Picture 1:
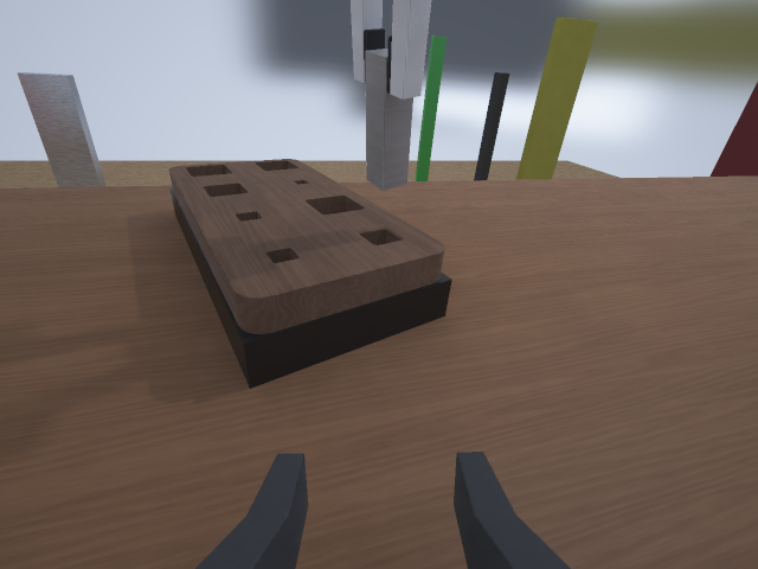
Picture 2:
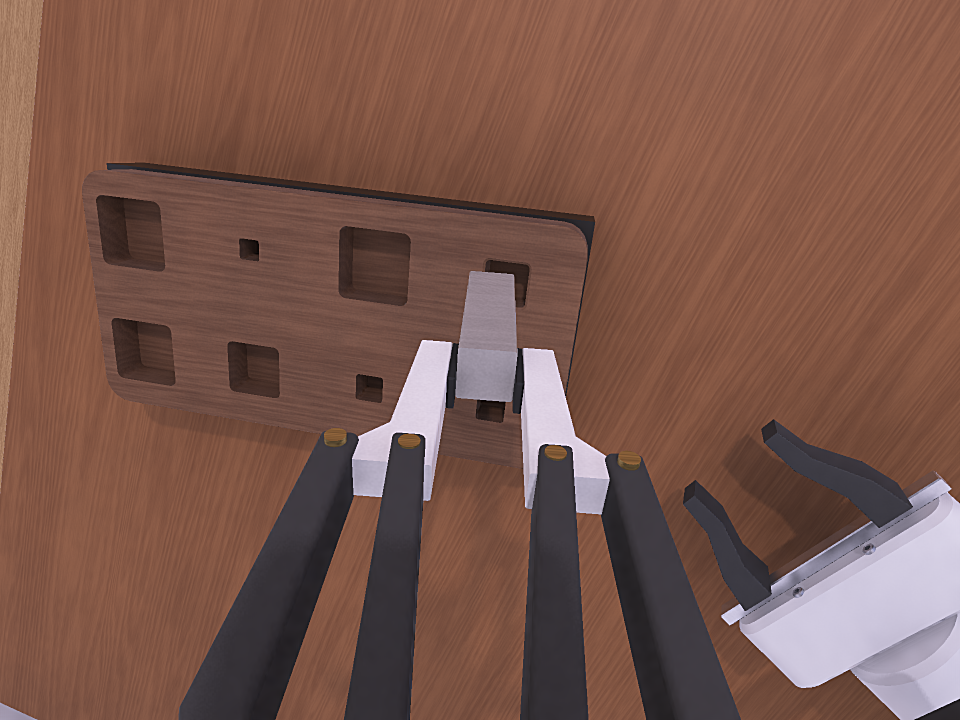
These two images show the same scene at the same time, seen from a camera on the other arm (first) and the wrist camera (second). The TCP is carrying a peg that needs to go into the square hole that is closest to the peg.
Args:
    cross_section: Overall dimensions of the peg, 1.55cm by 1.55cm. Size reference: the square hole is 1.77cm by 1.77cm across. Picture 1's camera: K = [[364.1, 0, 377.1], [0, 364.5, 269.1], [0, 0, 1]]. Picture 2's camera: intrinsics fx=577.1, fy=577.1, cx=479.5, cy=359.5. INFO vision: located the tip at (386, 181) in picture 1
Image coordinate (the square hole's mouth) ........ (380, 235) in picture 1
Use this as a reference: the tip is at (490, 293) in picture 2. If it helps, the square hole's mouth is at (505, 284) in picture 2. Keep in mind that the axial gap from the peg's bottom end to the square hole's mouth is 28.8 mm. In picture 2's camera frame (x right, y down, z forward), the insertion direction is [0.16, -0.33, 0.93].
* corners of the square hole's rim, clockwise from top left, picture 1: (358, 232), (385, 227), (403, 238), (375, 244)
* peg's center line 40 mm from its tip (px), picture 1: (389, 97)
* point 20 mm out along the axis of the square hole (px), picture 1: (383, 199)
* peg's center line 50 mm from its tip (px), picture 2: (486, 362)
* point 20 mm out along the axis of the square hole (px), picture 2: (498, 295)
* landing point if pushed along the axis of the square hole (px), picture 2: (500, 277)
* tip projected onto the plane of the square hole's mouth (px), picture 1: (382, 233)

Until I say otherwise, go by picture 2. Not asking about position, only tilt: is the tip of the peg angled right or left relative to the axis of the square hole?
left

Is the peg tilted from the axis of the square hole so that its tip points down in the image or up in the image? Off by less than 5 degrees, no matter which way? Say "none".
up

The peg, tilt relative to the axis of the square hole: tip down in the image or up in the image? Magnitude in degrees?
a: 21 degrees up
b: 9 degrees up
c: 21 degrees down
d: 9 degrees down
b

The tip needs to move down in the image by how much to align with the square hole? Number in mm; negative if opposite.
2.8

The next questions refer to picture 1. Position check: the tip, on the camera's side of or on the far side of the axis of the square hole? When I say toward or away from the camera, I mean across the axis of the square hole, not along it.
far side

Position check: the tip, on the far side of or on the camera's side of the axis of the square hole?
far side
